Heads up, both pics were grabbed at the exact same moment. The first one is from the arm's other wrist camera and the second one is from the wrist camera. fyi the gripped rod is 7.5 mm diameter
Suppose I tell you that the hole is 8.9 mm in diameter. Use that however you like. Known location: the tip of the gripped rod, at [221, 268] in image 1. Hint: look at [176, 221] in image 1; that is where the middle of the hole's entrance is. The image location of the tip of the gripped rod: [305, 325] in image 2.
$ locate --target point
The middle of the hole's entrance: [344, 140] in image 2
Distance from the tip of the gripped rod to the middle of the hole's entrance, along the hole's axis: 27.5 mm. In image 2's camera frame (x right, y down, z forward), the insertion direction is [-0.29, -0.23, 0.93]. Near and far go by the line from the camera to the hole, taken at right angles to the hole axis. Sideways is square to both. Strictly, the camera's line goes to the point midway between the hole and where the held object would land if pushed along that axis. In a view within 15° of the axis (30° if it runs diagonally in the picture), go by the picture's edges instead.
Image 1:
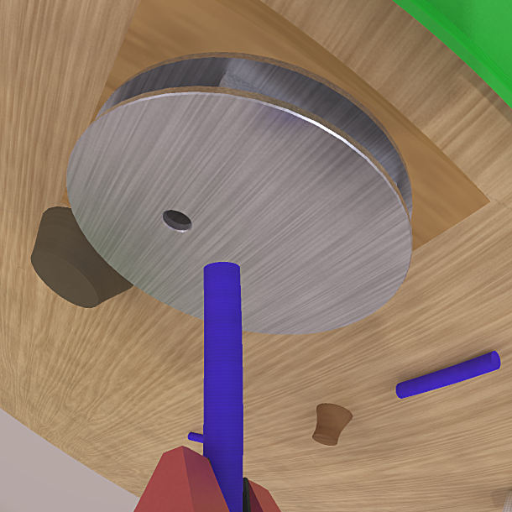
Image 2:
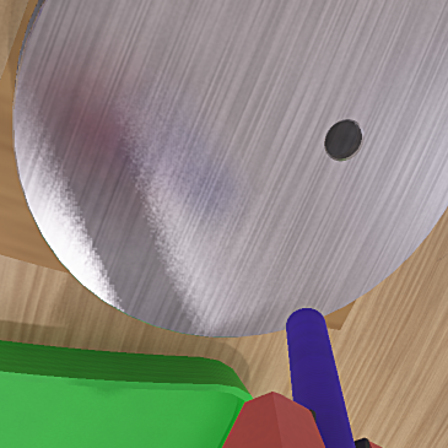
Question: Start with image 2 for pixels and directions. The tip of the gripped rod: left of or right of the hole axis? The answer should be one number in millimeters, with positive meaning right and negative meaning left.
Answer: -30.7

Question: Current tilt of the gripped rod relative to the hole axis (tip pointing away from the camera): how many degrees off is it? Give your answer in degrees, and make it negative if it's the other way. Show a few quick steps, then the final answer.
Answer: Tip at [305, 325]
30 mm back along its center line: [319, 405]
If it were straight, that would be at [376, 429]
The difference has a component of 45.6 px toward the camera
At about 4.23 px/mm, that's 45.6 / 4.23 = 10.8 mm
Its back end leans asin(10.8 / 30) = 21° that way, so its tip points away from the camera
Final answer: 21

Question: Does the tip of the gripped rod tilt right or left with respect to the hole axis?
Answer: right

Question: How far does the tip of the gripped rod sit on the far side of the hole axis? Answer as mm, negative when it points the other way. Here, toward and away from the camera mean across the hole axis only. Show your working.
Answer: Image 2: tip at [305, 325], hole at [344, 140]
Image 1: tip at [221, 268], hole at [176, 221]
Let g be the gap along the axis, d the offset away from image 2's camera, and s the offset to the right in image 2
s ≈ -30.7 mm
In image 2 it looks 16.5 mm out along the axis: 0.54 g + 0.83 d + 0.16 s = 16.5
In image 1 it looks 5.1 mm out along the axis: 0.81 g - 0.36 d + 0.47 s = 5.1
Solving: g = 27.6 mm, d = 7.8 mm
Final answer: 7.8
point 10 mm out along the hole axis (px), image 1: [164, 248]
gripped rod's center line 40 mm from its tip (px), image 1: [222, 468]
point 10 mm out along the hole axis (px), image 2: [365, 156]
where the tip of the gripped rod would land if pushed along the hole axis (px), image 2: [259, 256]
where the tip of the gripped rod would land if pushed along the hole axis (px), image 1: [251, 176]

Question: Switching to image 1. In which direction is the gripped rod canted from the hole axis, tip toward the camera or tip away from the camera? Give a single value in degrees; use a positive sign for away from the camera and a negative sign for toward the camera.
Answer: -10

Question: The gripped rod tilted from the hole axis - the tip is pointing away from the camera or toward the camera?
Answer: toward
